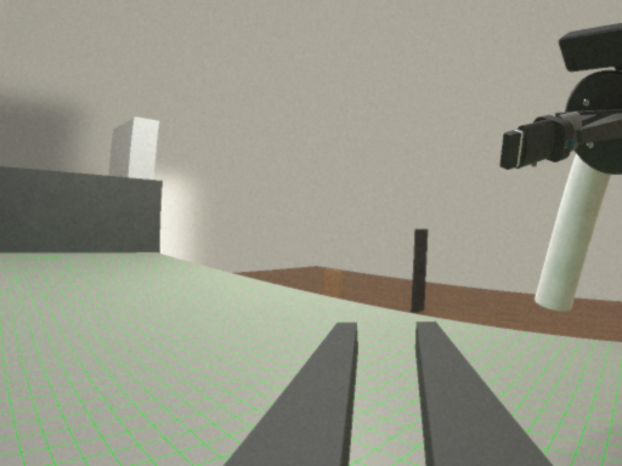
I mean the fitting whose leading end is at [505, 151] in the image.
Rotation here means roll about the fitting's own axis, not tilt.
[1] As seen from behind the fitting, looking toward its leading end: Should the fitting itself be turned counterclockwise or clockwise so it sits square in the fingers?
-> clockwise
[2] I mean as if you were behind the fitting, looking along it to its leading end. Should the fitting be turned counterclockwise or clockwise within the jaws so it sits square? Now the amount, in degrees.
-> 18° clockwise
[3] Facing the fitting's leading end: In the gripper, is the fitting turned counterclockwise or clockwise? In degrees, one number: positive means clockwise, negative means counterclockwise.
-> 18
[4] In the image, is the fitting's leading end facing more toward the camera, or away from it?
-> toward
